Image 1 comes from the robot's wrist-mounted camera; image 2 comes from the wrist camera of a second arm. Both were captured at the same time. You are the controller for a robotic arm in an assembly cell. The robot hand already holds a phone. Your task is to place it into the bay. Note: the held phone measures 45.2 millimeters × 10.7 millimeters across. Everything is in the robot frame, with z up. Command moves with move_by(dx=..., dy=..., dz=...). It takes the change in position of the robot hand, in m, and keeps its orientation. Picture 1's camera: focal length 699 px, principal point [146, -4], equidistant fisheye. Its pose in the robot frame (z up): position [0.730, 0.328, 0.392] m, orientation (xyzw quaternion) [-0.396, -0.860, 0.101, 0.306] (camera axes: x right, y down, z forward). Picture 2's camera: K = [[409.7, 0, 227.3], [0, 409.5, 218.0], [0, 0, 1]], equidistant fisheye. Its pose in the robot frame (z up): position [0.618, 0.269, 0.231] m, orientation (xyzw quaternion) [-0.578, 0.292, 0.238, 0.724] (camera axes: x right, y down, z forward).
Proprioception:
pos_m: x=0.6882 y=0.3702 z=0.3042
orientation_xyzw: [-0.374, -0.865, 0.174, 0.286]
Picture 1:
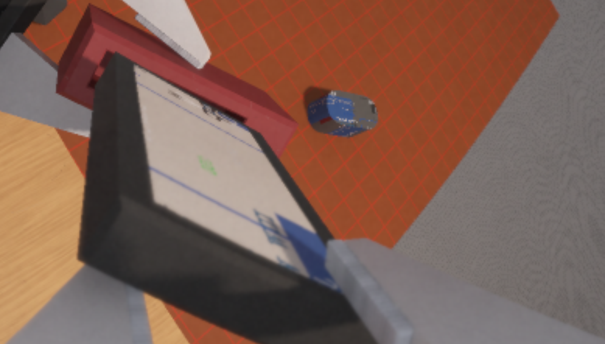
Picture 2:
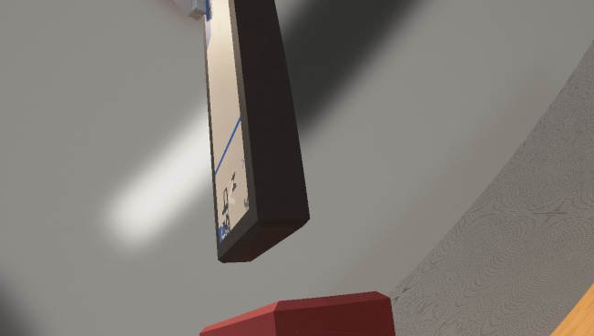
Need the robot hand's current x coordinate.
0.6882 m
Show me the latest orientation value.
[-0.374, -0.865, 0.174, 0.286]
